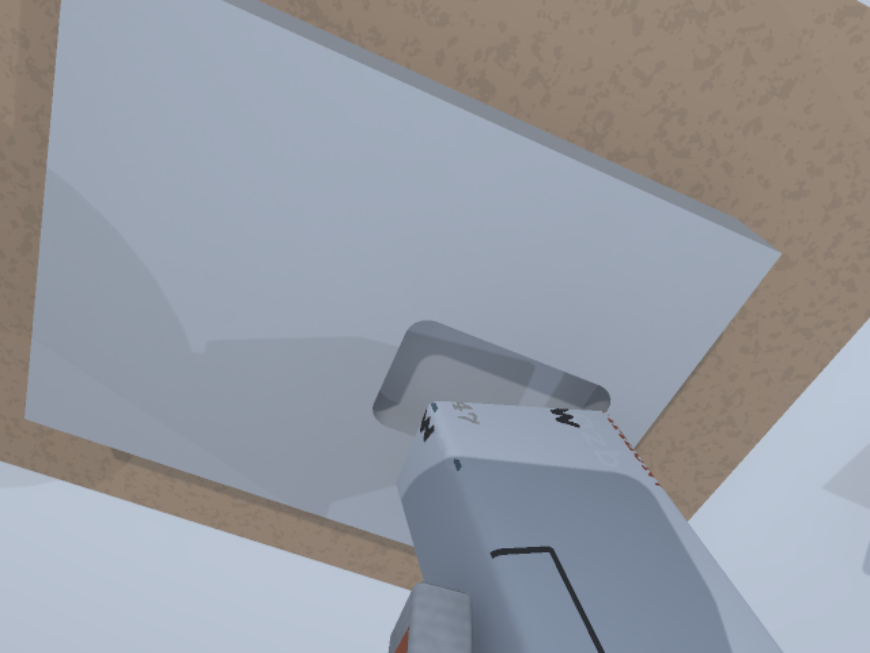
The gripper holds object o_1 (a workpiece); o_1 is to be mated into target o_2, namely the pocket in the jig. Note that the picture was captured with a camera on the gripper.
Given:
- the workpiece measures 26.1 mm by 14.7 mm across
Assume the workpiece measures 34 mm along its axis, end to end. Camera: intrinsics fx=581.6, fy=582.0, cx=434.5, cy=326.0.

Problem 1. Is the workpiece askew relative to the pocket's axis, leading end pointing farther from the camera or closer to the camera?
Closer
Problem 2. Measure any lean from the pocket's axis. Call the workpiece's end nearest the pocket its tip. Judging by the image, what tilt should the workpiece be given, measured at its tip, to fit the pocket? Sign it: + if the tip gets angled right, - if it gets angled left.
17.5°
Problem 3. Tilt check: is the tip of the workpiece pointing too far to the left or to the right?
left
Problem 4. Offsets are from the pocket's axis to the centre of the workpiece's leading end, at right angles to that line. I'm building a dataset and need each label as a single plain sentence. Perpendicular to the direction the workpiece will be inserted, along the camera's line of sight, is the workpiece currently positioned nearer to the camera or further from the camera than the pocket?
It is positioned further from the camera.
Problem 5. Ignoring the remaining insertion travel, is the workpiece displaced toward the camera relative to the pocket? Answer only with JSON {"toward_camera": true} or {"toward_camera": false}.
{"toward_camera": false}
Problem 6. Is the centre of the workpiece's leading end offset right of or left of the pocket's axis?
Right
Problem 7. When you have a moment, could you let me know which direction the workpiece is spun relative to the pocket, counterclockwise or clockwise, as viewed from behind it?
Counterclockwise
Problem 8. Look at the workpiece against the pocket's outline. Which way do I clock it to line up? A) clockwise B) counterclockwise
A
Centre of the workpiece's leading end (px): (504, 447)
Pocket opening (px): (489, 406)
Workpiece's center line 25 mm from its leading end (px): (600, 639)
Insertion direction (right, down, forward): [0.05, -0.47, 0.88]
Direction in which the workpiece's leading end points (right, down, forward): [-0.27, -0.57, 0.77]
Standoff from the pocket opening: 7.5 mm
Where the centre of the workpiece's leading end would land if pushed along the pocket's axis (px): (501, 412)
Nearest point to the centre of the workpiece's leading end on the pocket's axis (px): (491, 441)
